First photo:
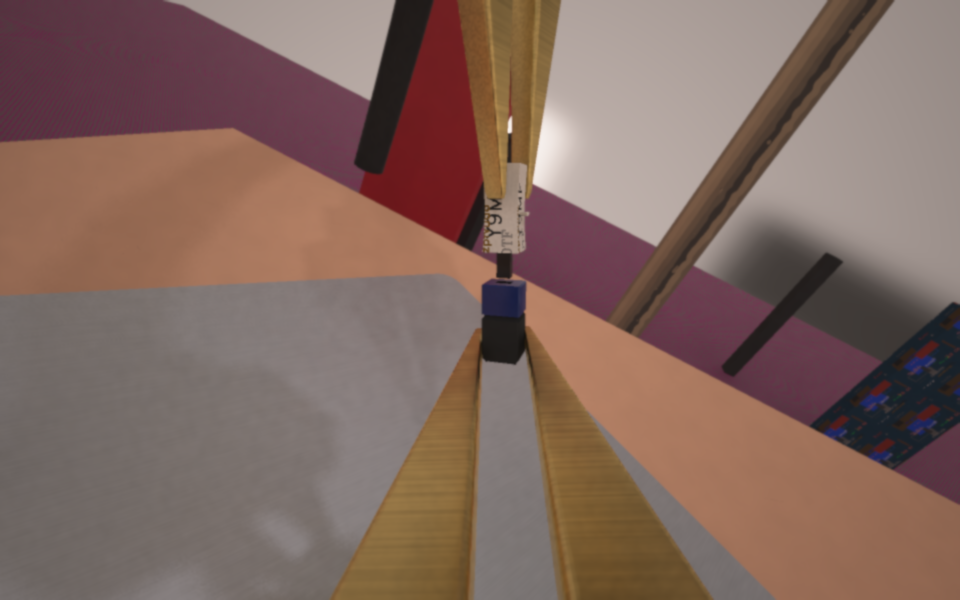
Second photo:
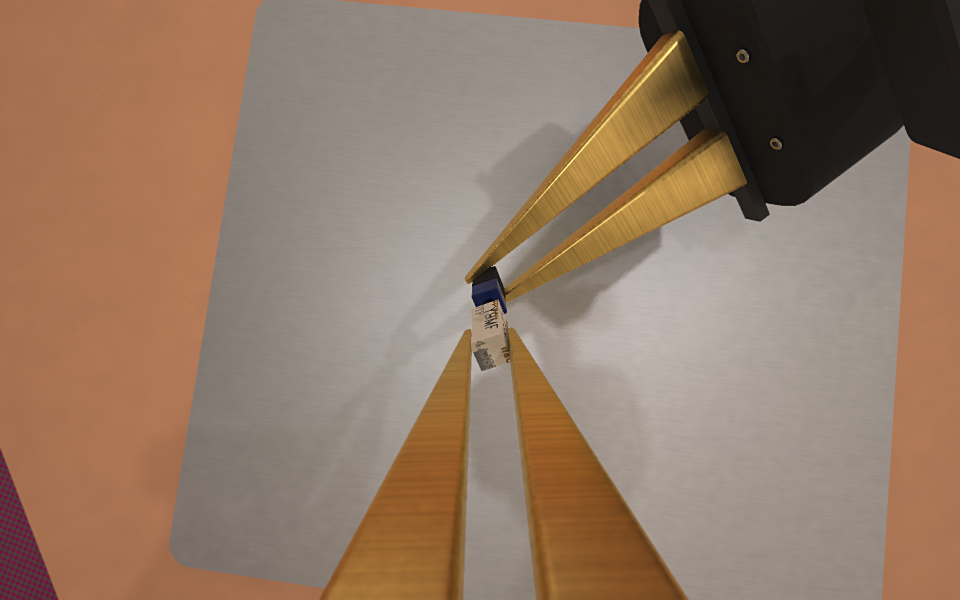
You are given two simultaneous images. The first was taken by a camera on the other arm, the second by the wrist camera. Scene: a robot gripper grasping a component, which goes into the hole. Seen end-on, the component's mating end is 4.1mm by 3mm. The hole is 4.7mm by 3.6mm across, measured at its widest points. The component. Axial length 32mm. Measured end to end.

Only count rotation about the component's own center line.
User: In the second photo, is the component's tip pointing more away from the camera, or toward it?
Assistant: away
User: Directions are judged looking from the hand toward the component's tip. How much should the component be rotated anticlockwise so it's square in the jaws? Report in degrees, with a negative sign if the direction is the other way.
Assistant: -19
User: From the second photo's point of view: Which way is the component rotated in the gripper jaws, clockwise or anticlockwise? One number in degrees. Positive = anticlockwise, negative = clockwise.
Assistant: +19
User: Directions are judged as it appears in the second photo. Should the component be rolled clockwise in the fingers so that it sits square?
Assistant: yes
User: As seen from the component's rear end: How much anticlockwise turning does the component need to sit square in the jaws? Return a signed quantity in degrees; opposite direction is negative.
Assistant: -19
